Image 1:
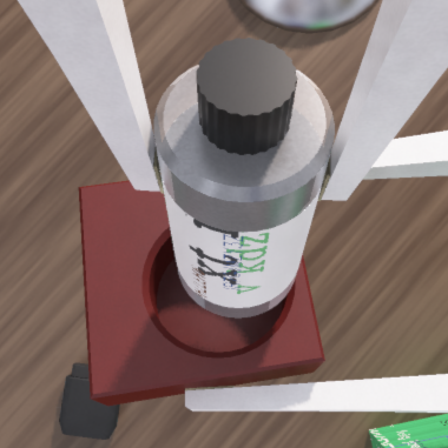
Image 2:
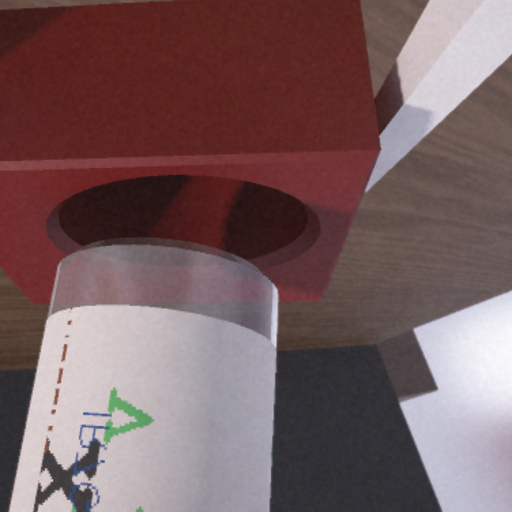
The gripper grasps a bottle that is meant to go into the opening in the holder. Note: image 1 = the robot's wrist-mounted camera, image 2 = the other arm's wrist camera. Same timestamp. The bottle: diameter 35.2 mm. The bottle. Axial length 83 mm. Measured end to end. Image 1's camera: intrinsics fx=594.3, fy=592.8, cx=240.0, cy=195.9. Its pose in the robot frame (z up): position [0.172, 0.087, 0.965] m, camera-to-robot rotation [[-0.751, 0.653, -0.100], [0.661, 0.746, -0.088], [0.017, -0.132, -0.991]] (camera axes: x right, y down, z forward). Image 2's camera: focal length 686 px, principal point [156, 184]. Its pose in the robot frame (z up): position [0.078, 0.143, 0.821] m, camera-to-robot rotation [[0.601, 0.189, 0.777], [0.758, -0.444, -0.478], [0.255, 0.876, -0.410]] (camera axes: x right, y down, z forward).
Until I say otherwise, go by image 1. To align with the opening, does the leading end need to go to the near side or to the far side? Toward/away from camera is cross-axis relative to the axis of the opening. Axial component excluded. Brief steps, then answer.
Image 1: leading end at [237, 262], opening at [218, 279]
Image 2: leading end at [168, 275], opening at [182, 236]
Let g be the gap along the axis, d the offset away from image 1's camera, and s the offset to the right in image 1
s ≈ 5.6 mm
In image 1 it looks 4.7 mm out along the axis: 0.27 g + 0.96 d - 0.05 s = 4.7
In image 2 it looks 6.3 mm out along the axis: 0.93 g - 0.03 d - 0.37 s = 6.3
Solving: g = 9.1 mm, d = 2.6 mm
=> near side
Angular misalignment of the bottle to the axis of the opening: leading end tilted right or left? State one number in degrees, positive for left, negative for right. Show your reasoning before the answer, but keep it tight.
Leading end at [237, 262]
50 mm back along its center line: [241, 173]
If it were straight, that would be at [240, 194]
The difference has a component of 1.1 px right
At about 4.55 px/mm, that's 1.1 / 4.55 = 0.2 mm
Its rear end leans asin(0.2 / 50) = 0° that way
=> 0
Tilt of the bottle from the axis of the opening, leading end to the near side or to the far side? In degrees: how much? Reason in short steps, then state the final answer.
If it were straight, the bottle would be seen about 17° from end-on
It's seen about 23° from end-on
Its rear end leans 23 - 17 = 6° to the far side, so its leading end points to the near side
=> 6 degrees to the near side
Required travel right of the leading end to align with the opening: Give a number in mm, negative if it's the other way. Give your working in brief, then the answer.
Leading end at [237, 262], opening at [218, 279]
Gap along the axis ≈ 9.1 mm
Pushed straight in, it lands at [237, 271]
Its miss has a component of 18.2 px right
Scale that way ≈ 3.25 px/mm
Offset = 18.2 / 3.25 = 5.6 mm
=> -5.6
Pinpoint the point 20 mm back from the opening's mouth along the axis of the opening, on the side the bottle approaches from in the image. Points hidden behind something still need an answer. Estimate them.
[217, 260]
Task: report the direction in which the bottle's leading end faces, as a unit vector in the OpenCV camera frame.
[-0.02, 0.49, 0.87]
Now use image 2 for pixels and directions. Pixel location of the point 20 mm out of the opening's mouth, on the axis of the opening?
[181, 352]
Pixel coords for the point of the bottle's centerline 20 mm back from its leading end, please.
[152, 404]
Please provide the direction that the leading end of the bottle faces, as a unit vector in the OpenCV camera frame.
[0.12, -0.89, 0.45]
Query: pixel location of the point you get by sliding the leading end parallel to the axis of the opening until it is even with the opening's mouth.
[168, 223]
